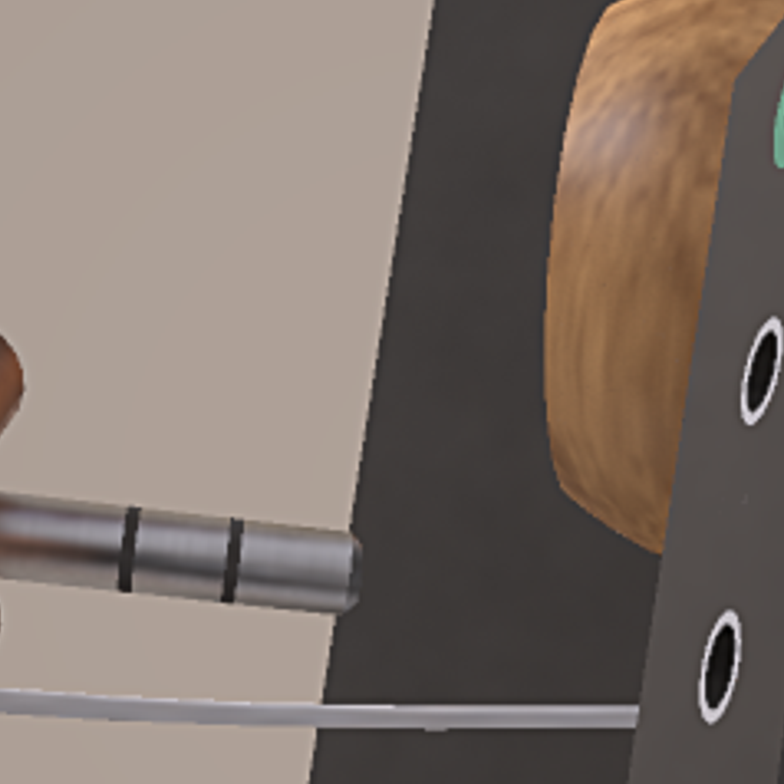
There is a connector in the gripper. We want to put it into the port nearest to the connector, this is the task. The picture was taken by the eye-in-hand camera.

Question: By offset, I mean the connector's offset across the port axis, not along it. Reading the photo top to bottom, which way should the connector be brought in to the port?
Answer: Toward the bottom

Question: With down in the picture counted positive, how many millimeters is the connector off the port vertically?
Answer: -1.3 mm

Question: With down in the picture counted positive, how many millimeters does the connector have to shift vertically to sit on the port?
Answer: 1.3 mm

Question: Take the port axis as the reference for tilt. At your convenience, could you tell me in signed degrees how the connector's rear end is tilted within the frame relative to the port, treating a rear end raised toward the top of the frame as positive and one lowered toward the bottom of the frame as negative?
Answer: -5°

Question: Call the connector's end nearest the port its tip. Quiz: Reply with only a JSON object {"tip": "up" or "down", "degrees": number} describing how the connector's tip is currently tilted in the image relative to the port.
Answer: {"tip": "up", "degrees": 5}
